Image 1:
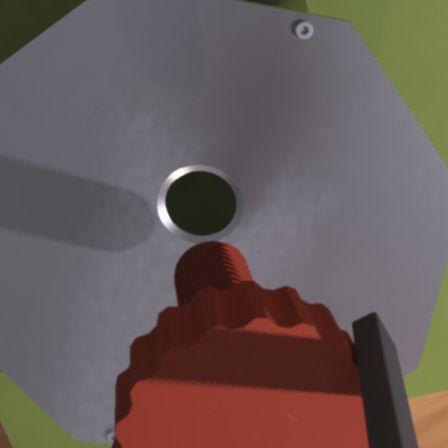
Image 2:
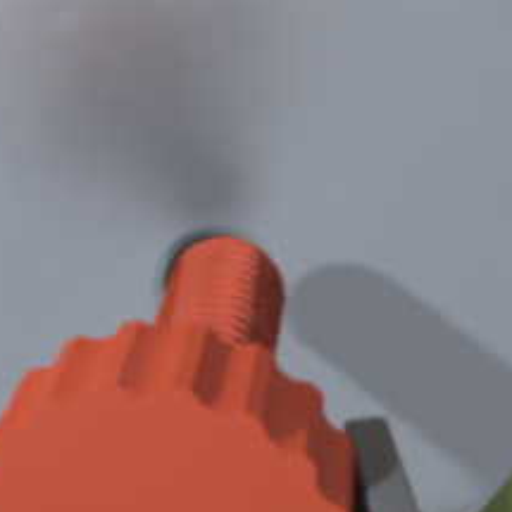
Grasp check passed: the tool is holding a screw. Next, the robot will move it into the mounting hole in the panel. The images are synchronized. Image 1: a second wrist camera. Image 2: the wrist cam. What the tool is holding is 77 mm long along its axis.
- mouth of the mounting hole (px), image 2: (217, 286)
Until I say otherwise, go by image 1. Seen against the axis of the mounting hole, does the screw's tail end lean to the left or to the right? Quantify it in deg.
right, 9 deg
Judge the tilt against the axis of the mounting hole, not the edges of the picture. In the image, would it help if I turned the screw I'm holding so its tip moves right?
Yes
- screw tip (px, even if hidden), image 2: (227, 288)
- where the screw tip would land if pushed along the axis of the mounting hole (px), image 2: (217, 235)
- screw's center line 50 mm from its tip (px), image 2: (185, 442)
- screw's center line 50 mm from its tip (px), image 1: (234, 366)
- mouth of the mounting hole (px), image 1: (200, 205)
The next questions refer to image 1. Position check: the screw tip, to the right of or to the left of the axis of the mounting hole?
right
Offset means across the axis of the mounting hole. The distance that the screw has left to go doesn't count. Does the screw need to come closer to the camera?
Yes.
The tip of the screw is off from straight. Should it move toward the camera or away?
toward
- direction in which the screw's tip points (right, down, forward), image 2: [0.19, -0.37, 0.91]
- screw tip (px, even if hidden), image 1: (210, 274)
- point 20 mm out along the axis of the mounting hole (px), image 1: (194, 235)
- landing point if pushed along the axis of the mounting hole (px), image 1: (216, 234)
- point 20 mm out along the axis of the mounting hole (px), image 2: (226, 333)
